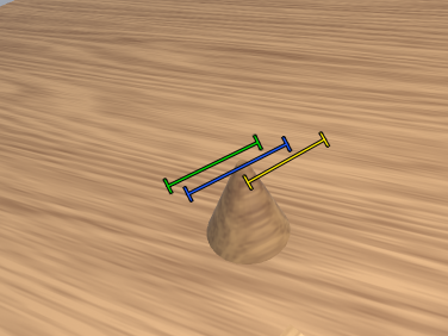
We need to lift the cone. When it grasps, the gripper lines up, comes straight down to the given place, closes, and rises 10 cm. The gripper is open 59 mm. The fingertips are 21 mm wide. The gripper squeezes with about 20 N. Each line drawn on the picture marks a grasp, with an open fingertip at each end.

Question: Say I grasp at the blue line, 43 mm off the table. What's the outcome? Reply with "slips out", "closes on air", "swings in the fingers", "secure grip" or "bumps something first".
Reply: secure grip
